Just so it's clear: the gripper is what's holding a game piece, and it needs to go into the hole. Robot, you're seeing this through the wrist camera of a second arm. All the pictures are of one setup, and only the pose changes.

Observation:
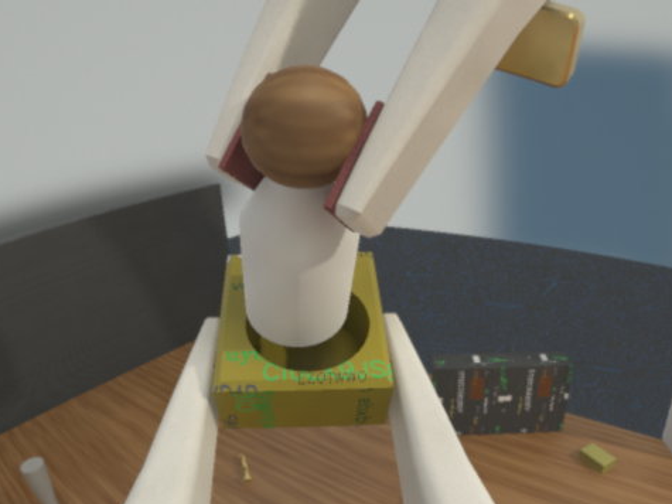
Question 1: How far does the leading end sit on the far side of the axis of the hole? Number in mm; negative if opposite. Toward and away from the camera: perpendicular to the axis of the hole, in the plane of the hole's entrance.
+4

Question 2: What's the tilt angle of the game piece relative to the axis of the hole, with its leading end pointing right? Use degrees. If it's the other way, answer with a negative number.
-3
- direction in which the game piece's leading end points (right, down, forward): [-0.06, 0.57, 0.82]
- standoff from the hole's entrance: 1 mm

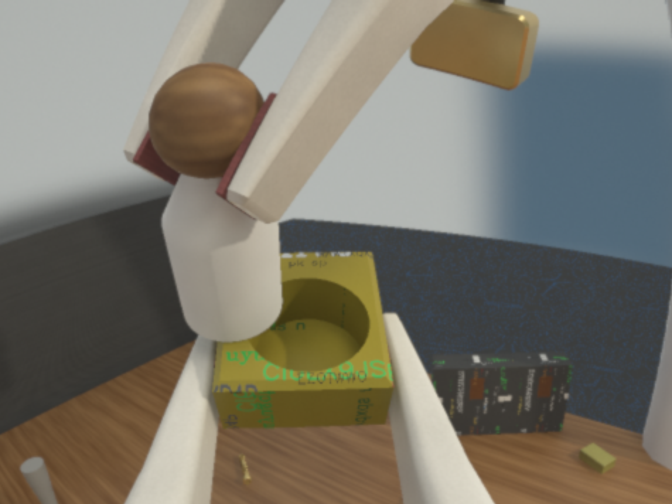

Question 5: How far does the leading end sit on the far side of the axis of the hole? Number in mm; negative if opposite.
+7

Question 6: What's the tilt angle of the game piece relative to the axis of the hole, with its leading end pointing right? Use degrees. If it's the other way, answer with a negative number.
0
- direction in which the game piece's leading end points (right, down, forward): [-0.02, 0.63, 0.77]
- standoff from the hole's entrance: 0 mm

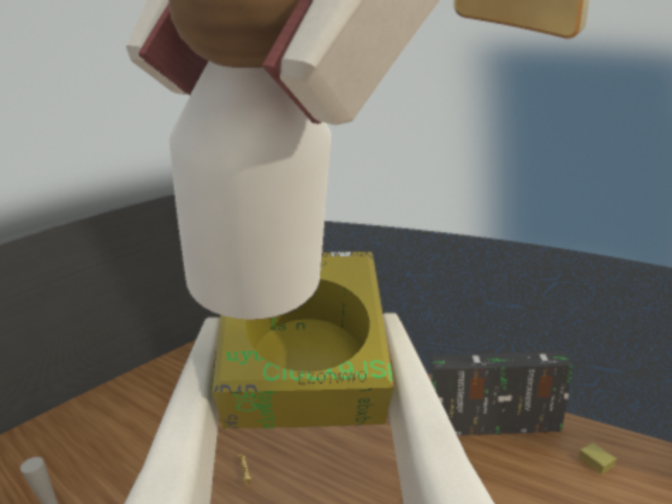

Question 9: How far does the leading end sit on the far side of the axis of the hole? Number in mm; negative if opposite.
-12

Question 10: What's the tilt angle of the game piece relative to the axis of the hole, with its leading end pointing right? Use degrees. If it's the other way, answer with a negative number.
-3
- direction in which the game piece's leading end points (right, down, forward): [-0.07, 0.68, 0.73]
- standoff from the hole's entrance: 27 mm

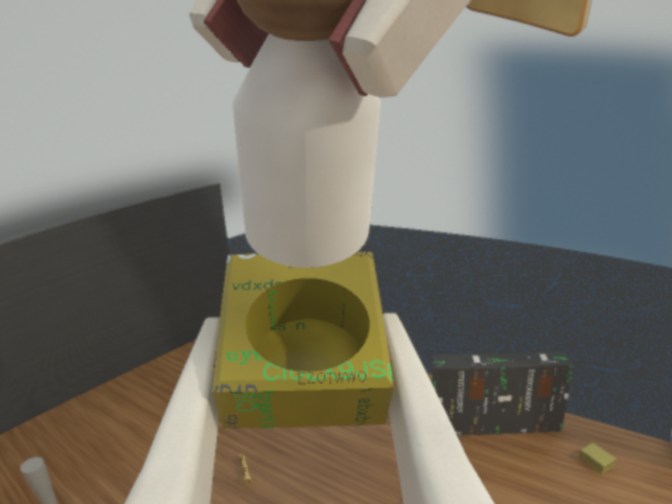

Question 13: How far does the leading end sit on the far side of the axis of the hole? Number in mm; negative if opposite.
0

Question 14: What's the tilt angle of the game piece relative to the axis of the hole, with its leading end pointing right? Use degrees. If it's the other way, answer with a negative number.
0
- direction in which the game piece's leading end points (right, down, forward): [-0.02, 0.63, 0.78]
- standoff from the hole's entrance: 28 mm

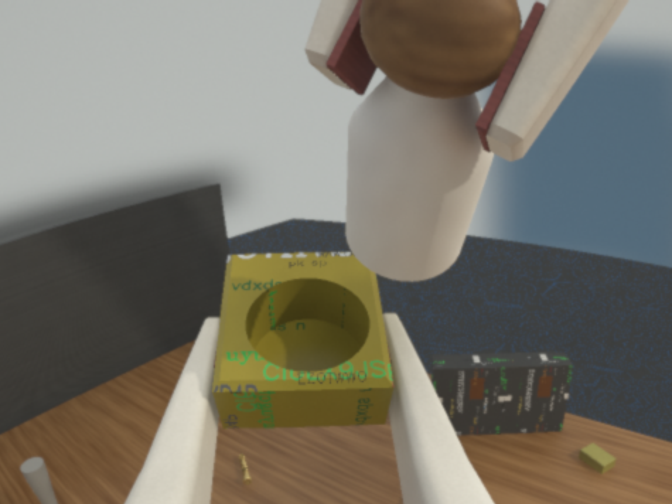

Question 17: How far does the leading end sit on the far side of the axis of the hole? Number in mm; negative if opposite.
+4

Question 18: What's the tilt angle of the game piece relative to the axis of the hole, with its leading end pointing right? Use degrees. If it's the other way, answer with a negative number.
+1
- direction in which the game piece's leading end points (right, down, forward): [0.02, 0.41, 0.91]
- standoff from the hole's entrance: 26 mm

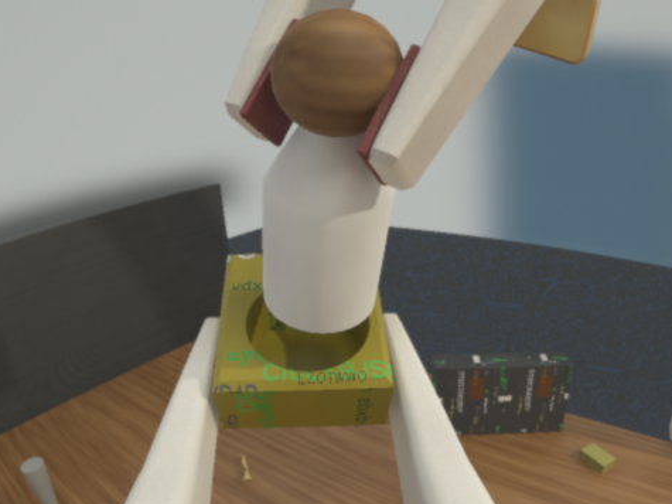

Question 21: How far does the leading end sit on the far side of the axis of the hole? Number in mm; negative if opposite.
-2

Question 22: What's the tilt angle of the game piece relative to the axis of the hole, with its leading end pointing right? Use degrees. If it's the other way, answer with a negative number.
-3
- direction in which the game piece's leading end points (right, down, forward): [-0.06, 0.67, 0.74]
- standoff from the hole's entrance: 11 mm

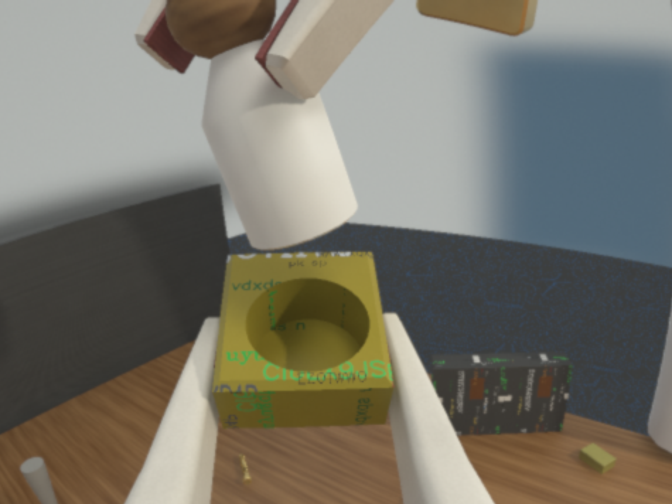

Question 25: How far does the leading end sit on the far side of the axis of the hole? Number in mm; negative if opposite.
+7

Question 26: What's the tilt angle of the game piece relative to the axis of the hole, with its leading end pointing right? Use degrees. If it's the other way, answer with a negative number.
+19
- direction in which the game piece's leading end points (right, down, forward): [0.32, 0.81, 0.49]
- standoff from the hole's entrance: 23 mm

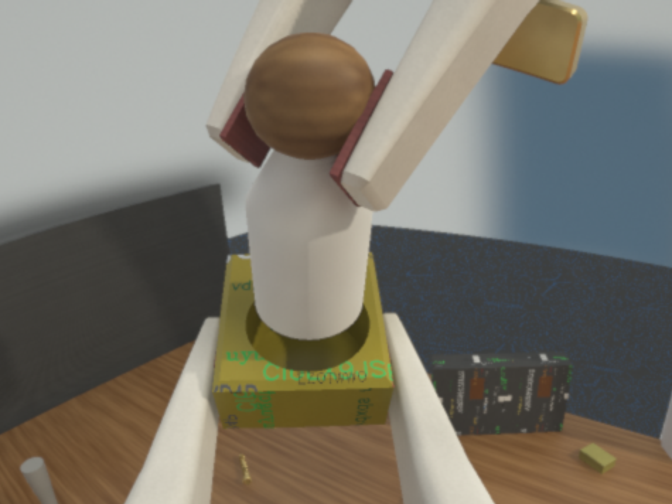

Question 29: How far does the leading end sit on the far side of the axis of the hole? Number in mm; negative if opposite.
+1

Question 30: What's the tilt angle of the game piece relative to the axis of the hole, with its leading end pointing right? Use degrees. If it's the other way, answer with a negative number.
0
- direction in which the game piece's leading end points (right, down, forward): [-0.02, 0.63, 0.78]
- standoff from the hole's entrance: 7 mm
